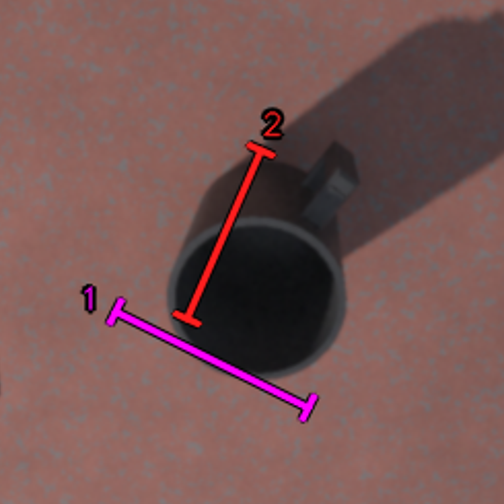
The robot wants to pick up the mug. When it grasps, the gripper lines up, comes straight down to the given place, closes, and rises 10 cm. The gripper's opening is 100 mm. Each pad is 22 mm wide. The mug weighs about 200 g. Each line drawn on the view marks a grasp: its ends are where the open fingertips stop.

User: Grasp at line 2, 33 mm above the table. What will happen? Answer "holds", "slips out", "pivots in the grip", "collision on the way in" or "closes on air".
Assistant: holds
